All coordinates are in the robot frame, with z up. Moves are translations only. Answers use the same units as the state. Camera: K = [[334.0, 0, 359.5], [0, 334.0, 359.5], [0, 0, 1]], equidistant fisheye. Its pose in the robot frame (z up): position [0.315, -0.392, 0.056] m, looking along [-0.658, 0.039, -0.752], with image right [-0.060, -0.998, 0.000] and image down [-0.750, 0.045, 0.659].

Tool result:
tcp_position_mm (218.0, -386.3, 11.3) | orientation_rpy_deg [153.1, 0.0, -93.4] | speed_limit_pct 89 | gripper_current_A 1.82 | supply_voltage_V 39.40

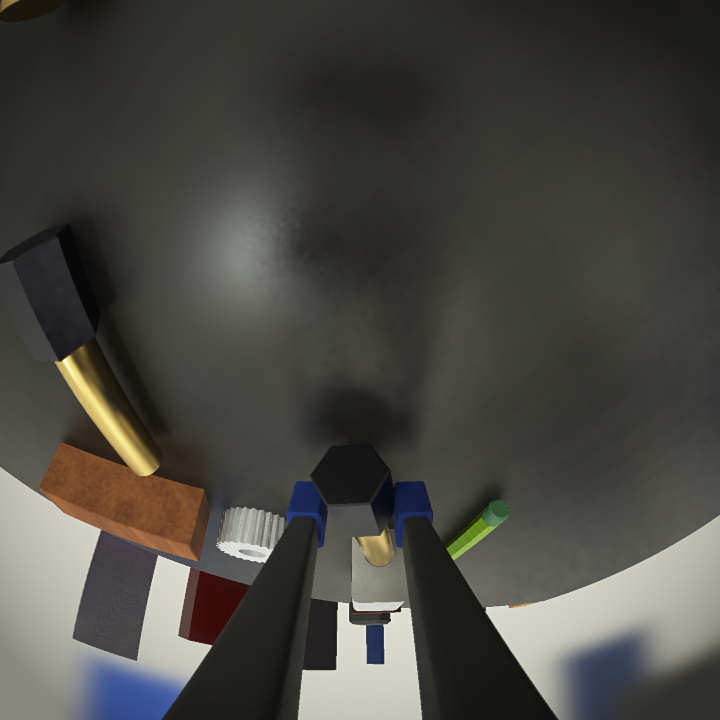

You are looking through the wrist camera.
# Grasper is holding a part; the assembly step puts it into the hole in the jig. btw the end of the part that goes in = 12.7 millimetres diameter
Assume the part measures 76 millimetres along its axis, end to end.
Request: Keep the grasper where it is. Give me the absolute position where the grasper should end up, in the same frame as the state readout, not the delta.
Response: (218.0, -386.3, 11.3)
